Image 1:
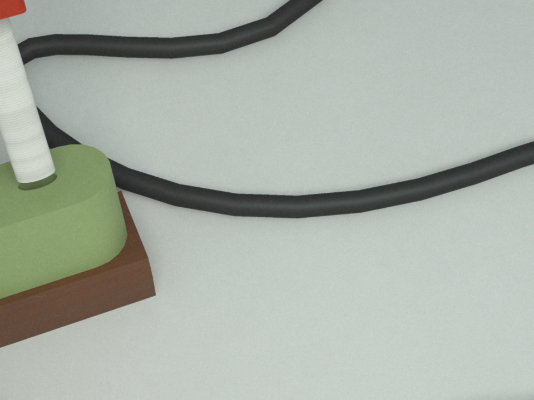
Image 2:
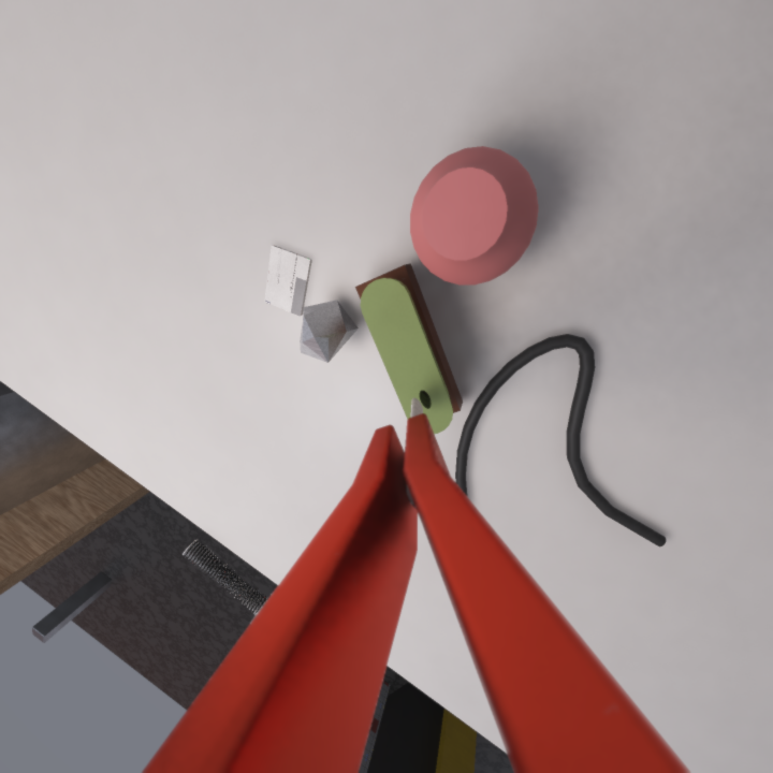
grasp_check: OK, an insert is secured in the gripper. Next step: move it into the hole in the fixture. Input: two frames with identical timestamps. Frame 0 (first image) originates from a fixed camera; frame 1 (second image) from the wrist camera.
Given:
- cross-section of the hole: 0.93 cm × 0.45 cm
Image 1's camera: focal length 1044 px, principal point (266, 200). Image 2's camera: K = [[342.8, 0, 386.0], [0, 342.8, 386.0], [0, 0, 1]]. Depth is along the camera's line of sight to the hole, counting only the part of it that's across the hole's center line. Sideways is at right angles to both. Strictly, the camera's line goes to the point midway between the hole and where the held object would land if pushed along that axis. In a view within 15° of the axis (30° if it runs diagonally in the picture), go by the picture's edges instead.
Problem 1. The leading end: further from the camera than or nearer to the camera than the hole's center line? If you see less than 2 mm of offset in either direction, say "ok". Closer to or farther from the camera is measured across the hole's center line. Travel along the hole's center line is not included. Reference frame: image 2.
ok

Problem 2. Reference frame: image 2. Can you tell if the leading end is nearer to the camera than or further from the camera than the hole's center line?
further
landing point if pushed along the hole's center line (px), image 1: (41, 192)
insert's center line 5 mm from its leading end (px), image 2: (417, 411)
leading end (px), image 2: (417, 407)
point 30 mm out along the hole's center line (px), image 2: (426, 426)
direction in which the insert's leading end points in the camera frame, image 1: [0.07, 0.69, 0.72]
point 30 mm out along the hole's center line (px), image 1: (5, 81)
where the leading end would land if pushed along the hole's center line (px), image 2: (417, 402)
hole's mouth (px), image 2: (425, 399)
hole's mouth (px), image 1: (37, 181)

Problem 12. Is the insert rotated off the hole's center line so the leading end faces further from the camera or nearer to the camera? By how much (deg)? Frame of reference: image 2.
0.0 degrees
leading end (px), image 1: (36, 175)

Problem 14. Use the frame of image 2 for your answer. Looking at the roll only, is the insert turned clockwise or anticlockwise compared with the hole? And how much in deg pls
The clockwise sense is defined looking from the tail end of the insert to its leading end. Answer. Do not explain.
0.7 degrees clockwise
